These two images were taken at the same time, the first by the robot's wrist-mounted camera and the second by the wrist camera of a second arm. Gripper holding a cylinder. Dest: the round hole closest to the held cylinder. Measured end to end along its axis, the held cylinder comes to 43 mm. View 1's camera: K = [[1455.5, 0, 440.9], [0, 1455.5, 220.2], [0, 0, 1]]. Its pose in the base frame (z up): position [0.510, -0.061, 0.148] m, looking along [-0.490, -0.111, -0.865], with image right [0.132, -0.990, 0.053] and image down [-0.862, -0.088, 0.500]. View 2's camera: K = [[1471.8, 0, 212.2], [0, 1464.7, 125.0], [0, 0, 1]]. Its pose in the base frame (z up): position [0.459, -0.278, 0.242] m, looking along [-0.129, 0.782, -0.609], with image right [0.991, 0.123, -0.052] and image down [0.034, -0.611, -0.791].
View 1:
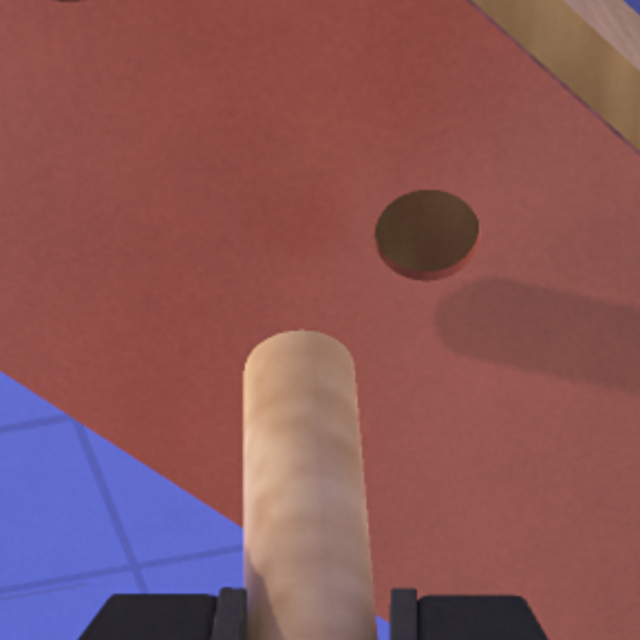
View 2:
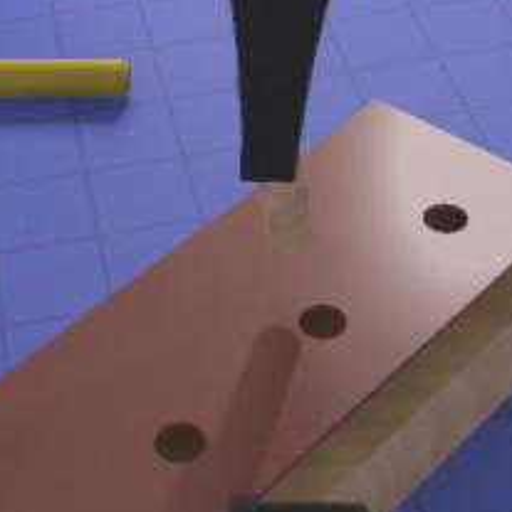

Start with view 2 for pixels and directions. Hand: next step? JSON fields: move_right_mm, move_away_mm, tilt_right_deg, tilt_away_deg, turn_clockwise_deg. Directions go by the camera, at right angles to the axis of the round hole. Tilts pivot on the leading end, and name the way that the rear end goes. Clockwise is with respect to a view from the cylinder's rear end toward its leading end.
{"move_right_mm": 5.7, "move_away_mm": -11.1, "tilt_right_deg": 7, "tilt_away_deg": 3, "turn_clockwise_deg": 0}
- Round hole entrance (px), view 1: [427, 236]
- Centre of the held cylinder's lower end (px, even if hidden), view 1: [299, 364]
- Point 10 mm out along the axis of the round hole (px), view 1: [432, 296]
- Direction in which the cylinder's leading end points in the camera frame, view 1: [-0.11, -0.60, 0.79]
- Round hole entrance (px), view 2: [323, 321]
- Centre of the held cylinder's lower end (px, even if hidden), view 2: [292, 238]
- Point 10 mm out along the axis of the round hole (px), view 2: [322, 284]
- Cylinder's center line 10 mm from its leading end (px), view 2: [285, 202]
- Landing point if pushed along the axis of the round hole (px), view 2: [293, 282]
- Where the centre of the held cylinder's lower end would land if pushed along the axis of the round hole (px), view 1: [303, 288]

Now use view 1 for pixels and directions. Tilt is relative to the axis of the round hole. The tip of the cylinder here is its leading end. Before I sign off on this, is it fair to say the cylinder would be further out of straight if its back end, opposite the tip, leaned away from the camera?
Yes

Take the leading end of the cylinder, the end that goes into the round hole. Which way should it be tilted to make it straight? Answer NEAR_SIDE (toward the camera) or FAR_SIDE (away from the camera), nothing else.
FAR_SIDE
